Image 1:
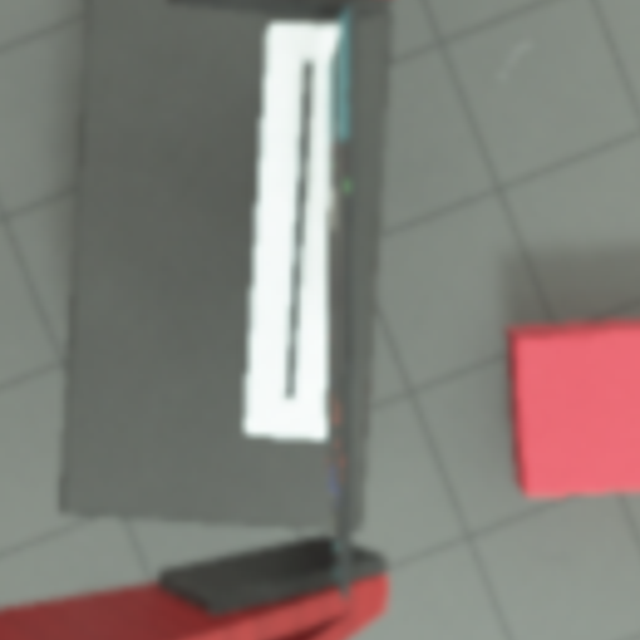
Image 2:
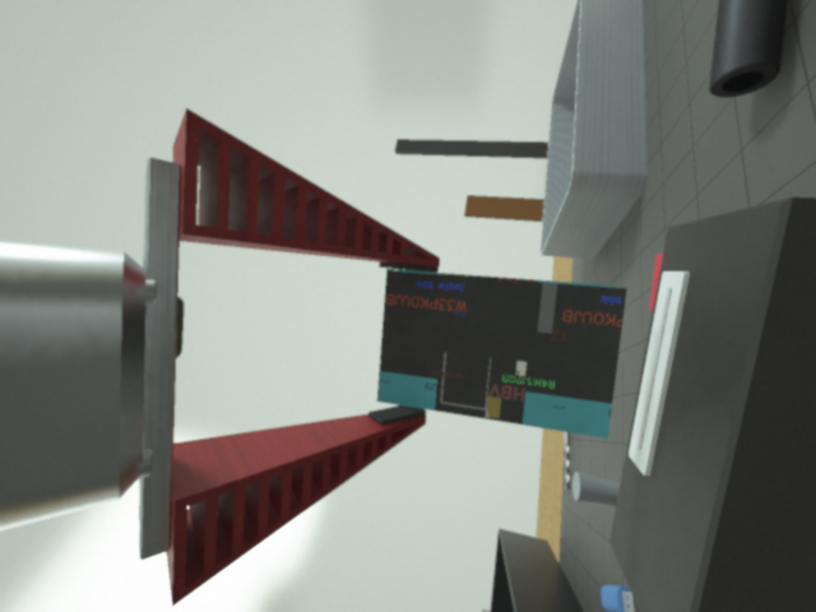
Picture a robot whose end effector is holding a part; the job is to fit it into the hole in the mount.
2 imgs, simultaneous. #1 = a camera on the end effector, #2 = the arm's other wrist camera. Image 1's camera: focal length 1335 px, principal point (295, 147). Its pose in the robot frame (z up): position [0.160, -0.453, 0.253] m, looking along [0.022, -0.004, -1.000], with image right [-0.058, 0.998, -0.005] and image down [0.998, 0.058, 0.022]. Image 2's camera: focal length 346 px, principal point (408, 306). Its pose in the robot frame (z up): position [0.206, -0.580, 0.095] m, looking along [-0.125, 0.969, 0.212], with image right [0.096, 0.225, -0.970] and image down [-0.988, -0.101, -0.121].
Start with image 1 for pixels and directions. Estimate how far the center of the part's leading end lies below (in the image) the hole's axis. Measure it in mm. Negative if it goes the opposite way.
0.3
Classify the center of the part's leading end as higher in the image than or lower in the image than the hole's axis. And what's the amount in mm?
lower, 0.3 mm
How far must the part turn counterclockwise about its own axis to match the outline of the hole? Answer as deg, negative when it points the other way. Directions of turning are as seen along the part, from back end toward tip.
-3
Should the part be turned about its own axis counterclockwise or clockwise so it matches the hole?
clockwise
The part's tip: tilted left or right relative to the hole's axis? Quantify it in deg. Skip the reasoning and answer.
0°
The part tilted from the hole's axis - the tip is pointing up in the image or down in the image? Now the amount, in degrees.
down, 2°
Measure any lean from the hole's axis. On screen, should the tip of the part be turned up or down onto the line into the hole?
up
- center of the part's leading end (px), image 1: (328, 238)
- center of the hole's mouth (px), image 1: (299, 231)
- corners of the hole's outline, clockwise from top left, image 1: (303, 64), (314, 64), (295, 397), (283, 396)
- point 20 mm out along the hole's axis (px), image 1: (298, 242)
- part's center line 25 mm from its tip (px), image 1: (332, 249)
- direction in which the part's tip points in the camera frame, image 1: [0.00, 0.01, 1.00]
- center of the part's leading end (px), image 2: (617, 363)
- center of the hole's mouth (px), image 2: (653, 371)
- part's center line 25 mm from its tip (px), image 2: (541, 354)
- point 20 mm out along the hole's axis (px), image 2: (588, 362)
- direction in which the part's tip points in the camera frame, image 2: [0.97, 0.09, -0.22]
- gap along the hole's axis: 9.5 mm
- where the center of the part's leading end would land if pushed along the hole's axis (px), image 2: (647, 367)
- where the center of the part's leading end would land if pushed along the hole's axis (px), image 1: (327, 232)
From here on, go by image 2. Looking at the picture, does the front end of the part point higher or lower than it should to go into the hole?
higher
